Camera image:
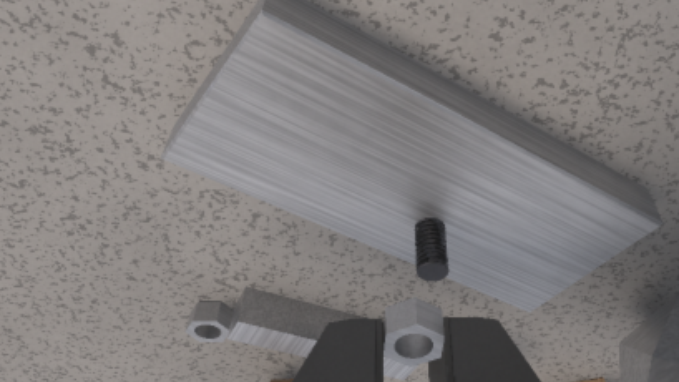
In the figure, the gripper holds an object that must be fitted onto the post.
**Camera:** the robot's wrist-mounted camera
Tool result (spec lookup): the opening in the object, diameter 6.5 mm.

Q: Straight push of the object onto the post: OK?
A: No. Swing the object's rear end 7° away from the camera, pivoting on its leading end. Shift the object 3.9 mm right and 2.5 mm towards the camera. Then push it straight on.
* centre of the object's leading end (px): [412, 317]
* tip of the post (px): [432, 272]
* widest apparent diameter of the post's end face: 32 px
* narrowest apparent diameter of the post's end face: 19 px
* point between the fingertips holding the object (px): [413, 323]
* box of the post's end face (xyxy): [416, 263, 448, 282]
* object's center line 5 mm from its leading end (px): [413, 345]
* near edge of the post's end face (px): [432, 263]
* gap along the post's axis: 6.5 mm
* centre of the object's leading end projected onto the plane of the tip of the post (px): [411, 281]
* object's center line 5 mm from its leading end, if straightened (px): [412, 347]
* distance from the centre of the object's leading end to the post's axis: 4.7 mm
